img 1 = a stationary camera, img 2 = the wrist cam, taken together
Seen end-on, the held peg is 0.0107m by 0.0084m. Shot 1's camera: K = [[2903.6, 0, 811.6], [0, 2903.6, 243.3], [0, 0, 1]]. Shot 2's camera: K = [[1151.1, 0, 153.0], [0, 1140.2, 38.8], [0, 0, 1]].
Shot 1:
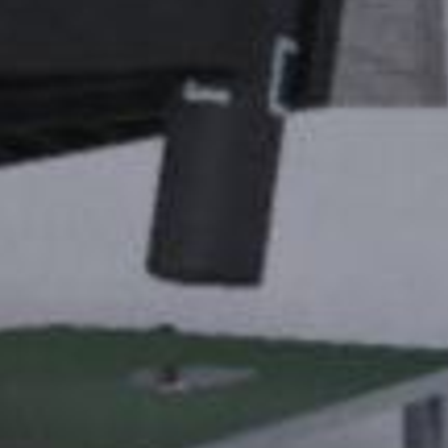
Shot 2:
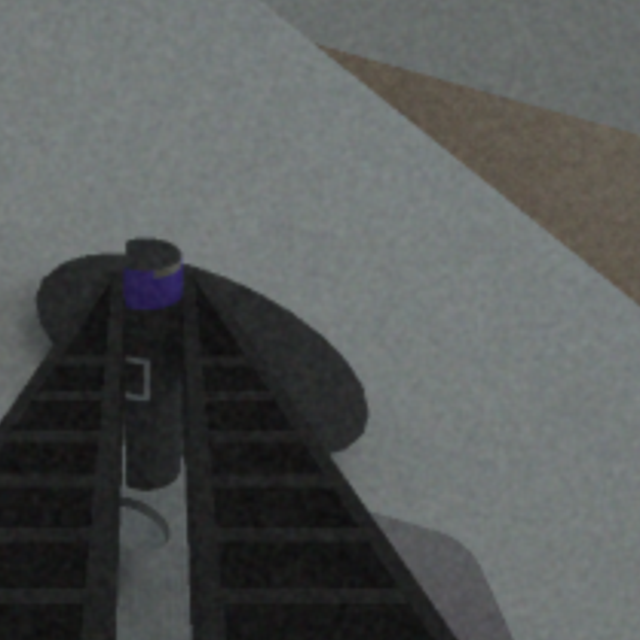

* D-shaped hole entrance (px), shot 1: (190, 374)
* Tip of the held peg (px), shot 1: (203, 281)
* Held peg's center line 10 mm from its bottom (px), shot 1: (218, 174)
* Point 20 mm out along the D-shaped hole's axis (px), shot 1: (177, 157)
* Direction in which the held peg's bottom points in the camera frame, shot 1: [-0.11, 0.98, -0.16]
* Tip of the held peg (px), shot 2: (146, 470)
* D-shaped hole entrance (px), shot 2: (133, 523)
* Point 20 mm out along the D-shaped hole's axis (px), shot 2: (176, 415)
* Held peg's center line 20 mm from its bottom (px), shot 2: (146, 357)
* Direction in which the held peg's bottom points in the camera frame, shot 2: [0.00, 0.97, 0.26]
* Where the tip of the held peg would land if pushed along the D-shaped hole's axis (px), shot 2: (128, 515)
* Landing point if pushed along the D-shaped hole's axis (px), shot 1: (209, 373)
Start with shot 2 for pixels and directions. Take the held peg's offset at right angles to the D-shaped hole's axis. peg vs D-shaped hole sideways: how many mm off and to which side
1.2 mm, left
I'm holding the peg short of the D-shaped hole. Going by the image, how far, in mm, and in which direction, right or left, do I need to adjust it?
1.2 mm, right
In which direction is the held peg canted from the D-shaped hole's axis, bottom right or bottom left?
Right
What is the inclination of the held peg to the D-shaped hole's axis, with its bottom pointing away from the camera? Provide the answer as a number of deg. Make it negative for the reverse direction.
6
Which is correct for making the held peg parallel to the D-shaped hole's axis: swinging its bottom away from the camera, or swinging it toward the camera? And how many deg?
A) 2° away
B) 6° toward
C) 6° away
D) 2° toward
B
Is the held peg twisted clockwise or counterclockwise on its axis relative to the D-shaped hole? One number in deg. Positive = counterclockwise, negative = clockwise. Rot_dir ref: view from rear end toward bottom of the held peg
-2
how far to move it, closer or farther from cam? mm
closer, 1.2 mm
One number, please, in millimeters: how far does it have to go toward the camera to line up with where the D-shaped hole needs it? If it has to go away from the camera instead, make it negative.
+1.2 mm
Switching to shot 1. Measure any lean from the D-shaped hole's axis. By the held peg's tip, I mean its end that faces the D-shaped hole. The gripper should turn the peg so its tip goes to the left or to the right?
So the tip goes to the right.
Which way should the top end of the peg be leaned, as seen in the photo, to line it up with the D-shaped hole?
Left
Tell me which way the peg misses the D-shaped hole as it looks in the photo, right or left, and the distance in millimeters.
Right, 1.6 millimeters
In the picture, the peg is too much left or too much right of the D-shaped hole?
Too much right
